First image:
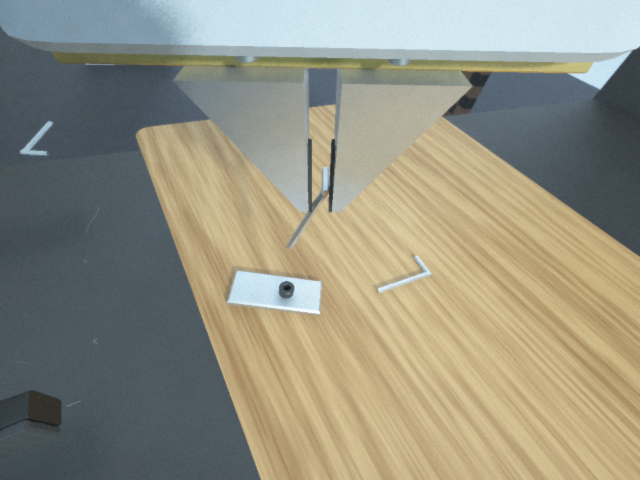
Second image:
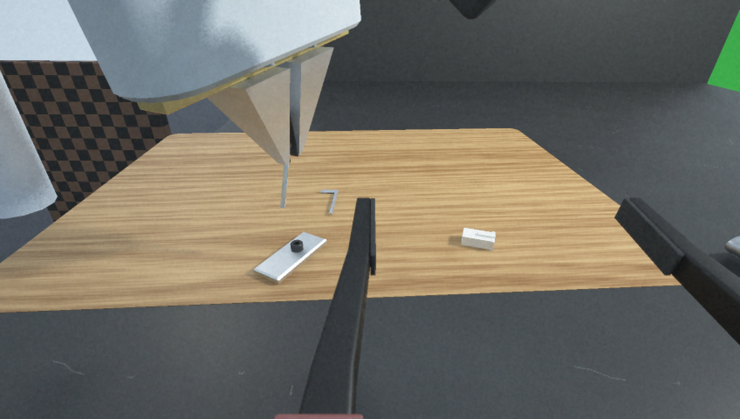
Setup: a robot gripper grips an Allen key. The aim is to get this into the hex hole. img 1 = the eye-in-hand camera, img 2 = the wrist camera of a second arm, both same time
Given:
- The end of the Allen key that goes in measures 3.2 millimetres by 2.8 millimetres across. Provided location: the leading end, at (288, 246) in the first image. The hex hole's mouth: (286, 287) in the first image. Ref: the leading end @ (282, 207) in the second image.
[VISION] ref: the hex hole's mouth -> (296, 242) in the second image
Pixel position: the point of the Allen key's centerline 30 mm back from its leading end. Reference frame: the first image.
(316, 204)
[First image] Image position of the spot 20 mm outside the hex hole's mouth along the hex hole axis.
(290, 264)
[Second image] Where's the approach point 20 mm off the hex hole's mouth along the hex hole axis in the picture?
(293, 216)
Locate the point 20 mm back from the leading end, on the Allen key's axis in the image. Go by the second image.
(285, 175)
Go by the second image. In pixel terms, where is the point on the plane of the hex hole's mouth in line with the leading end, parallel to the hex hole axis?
(287, 241)
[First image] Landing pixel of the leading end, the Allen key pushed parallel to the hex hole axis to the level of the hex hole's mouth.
(284, 276)
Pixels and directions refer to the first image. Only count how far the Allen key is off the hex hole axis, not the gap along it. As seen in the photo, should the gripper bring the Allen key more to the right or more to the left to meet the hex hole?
It should bring it more to the right.
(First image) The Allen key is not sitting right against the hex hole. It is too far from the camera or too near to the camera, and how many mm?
Too far from the camera, by 6 mm.
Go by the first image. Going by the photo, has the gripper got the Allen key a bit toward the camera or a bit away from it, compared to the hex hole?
A bit away from the camera, 6 mm.
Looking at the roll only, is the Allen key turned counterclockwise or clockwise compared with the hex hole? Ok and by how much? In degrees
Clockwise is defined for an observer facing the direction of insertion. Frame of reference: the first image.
Can't tell exactly from this view: somewhere between 37° clockwise and 8° counterclockwise. A closer look or another angle would help.
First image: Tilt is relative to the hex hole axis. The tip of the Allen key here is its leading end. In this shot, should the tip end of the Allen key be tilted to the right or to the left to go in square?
It should be tilted to the right.
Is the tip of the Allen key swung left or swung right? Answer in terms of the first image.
It's swung left.
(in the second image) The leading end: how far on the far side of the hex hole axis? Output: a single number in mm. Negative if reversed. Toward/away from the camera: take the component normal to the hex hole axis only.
3
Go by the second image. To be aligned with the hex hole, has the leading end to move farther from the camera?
no
